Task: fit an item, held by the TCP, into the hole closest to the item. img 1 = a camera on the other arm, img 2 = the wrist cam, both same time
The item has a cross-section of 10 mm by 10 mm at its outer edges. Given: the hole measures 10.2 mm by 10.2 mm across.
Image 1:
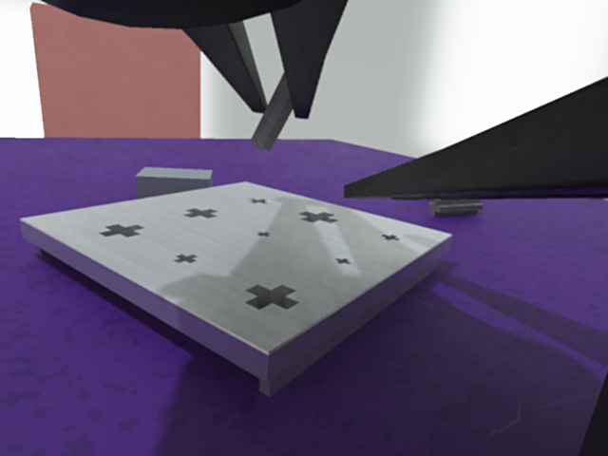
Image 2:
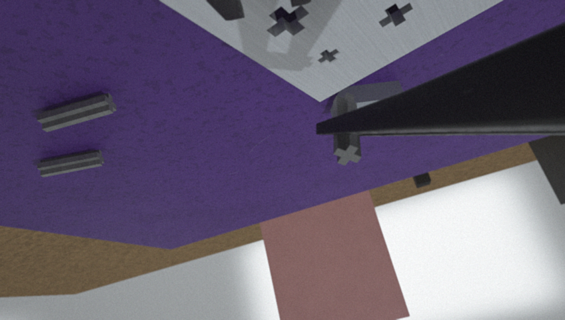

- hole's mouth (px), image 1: (259, 200)
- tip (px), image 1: (261, 144)
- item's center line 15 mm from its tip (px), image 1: (275, 116)
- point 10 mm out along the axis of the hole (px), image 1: (260, 179)
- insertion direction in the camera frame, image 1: [-0.08, 0.95, 0.31]
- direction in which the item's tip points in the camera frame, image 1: [-0.47, 0.69, 0.55]
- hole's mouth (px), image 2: (328, 56)
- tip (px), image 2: (344, 102)
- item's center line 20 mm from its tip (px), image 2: (346, 130)
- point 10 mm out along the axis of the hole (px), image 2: (334, 74)
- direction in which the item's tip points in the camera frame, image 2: [0.09, -0.68, 0.73]
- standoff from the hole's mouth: 26.2 mm
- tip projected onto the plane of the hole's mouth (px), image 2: (329, 55)
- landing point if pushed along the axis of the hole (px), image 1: (258, 200)
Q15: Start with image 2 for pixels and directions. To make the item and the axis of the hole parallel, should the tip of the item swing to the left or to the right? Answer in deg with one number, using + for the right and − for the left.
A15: -9
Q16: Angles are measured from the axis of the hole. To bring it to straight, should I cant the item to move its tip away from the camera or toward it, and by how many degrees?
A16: Tip toward the camera, 30°
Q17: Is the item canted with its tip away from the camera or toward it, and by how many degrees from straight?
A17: Tip away from the camera, 30°
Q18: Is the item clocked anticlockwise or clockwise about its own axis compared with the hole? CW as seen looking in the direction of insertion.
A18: anticlockwise
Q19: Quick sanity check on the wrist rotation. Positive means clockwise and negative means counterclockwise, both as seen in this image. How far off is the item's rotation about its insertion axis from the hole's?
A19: -31°
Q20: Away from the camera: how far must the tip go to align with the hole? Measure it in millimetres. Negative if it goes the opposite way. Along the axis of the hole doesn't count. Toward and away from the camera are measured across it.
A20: 0.8
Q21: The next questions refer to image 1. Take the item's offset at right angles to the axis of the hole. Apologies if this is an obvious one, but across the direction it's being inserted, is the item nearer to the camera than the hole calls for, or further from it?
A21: nearer
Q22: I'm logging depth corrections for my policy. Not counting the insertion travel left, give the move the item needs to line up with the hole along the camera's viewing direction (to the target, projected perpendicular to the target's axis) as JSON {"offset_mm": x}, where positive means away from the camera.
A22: {"offset_mm": 1.0}
